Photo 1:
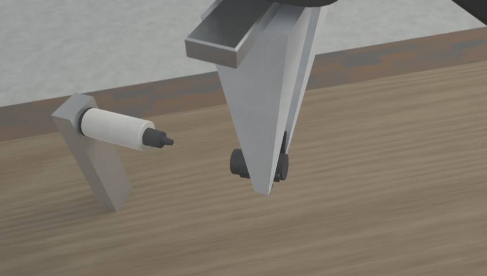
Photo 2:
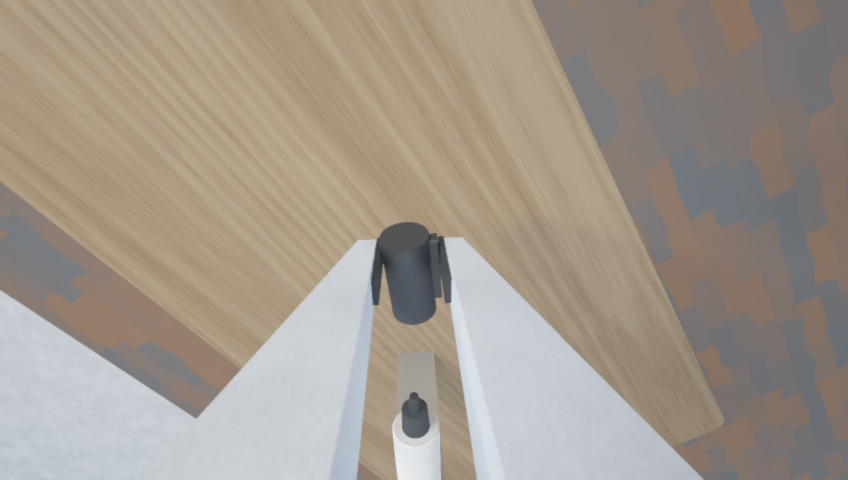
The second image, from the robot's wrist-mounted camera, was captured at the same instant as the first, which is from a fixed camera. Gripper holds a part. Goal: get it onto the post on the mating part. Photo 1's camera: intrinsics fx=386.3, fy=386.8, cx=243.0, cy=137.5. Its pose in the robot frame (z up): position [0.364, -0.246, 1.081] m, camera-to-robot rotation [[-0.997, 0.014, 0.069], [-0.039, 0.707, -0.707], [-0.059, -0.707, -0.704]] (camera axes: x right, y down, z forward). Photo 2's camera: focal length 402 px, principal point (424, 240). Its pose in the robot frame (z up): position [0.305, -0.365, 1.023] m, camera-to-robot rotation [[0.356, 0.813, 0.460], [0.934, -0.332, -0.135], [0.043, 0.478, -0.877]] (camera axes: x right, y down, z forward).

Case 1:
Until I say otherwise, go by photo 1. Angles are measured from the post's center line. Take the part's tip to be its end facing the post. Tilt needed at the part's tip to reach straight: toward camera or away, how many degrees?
Toward, 3°
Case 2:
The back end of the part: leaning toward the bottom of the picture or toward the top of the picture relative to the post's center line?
up
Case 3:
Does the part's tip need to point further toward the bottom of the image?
No
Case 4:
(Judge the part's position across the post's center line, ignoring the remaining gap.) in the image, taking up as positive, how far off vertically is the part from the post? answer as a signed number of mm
-1.7 mm
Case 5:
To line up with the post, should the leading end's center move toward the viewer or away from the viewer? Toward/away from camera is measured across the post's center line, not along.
away
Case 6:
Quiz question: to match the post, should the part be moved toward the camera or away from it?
Away from it
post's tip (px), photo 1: (172, 142)
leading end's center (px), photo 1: (234, 161)
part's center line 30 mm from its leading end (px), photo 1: (285, 167)
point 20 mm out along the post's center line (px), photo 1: (201, 150)
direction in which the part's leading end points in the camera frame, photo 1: [-0.94, -0.09, 0.34]
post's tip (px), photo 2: (413, 395)
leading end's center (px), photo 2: (414, 308)
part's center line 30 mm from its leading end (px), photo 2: (404, 236)
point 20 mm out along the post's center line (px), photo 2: (411, 357)
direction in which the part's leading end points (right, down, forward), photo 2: [0.09, 0.81, 0.58]
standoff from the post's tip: 42.0 mm
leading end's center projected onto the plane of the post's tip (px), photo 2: (419, 395)
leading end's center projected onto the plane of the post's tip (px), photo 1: (170, 145)
